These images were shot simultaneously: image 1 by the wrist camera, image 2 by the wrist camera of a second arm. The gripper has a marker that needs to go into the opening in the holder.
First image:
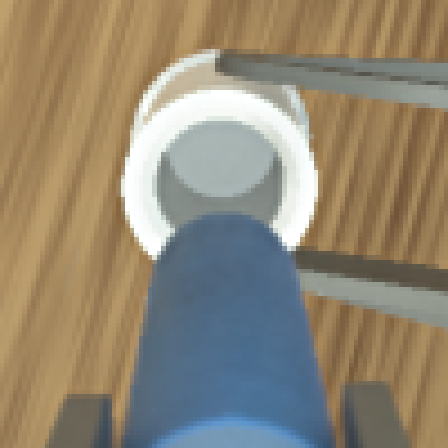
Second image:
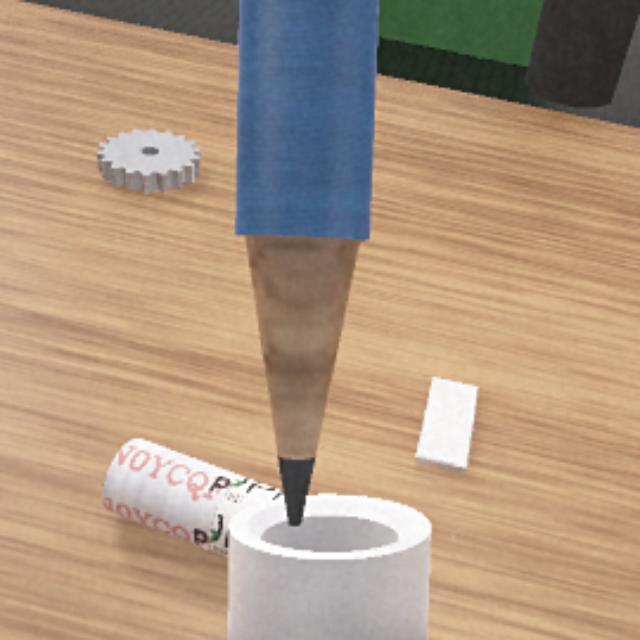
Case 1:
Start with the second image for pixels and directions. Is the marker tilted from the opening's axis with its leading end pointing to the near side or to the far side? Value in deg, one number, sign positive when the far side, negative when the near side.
0.4

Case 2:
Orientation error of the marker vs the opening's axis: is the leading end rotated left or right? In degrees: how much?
0.8° left

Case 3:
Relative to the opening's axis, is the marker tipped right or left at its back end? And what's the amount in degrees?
0.8° right

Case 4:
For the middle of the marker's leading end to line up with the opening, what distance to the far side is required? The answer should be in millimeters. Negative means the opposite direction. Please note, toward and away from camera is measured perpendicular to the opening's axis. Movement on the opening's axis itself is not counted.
1

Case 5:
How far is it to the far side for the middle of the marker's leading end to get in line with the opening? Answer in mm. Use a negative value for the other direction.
1

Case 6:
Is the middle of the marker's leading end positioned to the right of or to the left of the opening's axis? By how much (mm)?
5 mm left

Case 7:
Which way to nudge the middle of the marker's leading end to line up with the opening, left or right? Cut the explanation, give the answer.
Right
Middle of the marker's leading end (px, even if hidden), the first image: (222, 221)
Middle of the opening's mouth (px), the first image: (220, 186)
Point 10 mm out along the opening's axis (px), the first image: (219, 199)
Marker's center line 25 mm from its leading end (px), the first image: (223, 258)
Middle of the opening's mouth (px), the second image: (330, 523)
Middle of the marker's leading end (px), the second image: (294, 523)
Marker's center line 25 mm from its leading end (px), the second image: (299, 349)
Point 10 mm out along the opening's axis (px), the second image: (332, 455)
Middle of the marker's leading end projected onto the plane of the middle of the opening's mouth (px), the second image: (294, 525)
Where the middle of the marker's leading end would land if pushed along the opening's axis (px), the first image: (222, 220)

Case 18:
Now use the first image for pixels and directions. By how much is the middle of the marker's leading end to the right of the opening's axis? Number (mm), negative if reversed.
0

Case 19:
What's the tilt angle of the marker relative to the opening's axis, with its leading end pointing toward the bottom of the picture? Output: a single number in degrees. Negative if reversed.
0.7

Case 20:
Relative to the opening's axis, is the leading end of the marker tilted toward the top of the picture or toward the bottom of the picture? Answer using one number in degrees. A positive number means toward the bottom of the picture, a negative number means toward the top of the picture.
0.7
